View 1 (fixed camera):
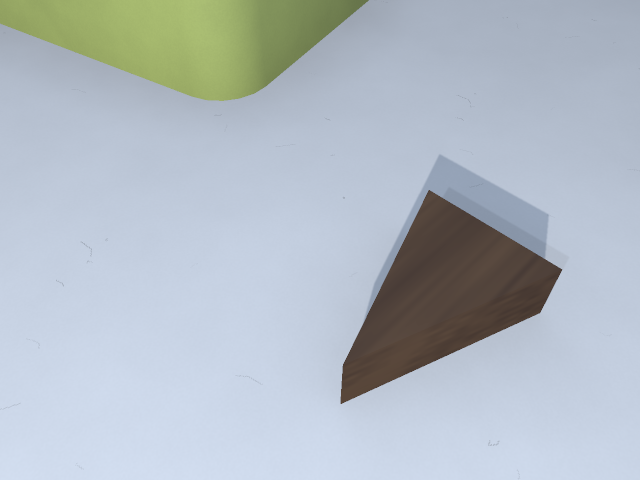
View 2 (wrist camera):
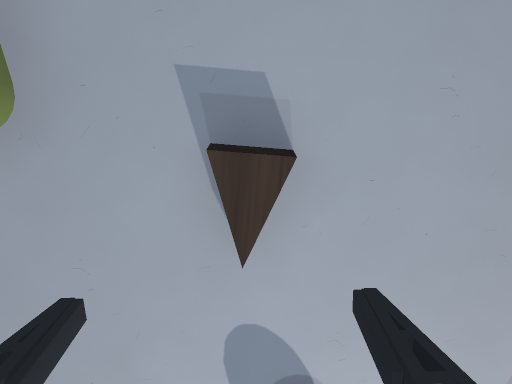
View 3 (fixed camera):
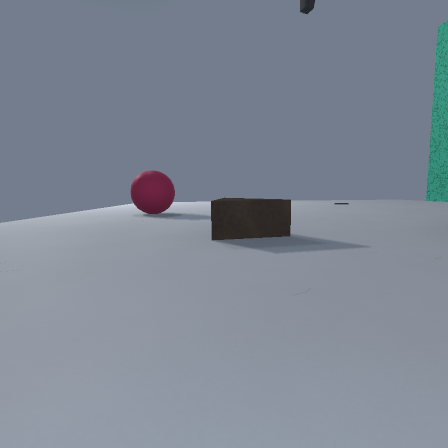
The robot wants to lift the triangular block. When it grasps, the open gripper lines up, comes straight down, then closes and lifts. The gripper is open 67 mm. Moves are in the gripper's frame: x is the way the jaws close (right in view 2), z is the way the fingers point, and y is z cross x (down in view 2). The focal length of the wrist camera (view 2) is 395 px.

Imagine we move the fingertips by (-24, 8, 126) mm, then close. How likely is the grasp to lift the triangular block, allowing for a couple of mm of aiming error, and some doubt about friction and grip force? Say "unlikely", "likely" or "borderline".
unlikely

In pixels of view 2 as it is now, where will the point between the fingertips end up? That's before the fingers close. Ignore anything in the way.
(194, 193)

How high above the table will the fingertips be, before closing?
13 mm
